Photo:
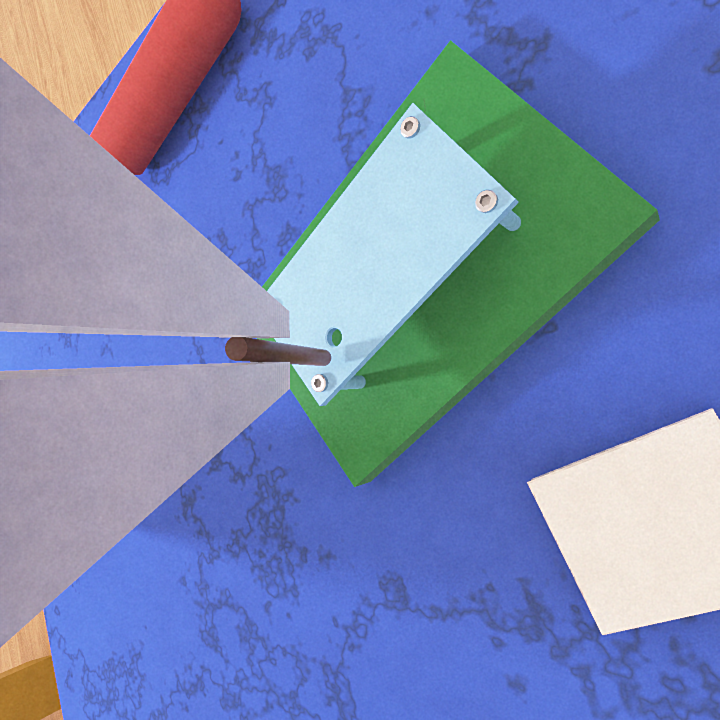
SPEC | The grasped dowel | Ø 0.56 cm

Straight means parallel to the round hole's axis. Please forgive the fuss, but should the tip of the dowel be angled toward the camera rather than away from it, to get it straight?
Yes

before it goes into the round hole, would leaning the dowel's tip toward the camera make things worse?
no

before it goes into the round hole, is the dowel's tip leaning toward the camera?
no

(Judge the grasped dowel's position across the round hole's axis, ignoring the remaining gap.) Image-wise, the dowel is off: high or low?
Low

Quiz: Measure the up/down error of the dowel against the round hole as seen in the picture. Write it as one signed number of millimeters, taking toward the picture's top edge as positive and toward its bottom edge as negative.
-7.0 mm

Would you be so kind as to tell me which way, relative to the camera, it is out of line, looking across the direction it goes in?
Away from the camera

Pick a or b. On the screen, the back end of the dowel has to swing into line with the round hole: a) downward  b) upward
a

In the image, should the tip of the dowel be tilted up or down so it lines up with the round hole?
up

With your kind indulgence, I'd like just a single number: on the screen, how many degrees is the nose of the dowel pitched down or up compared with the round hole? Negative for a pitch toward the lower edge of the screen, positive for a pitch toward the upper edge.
-2°
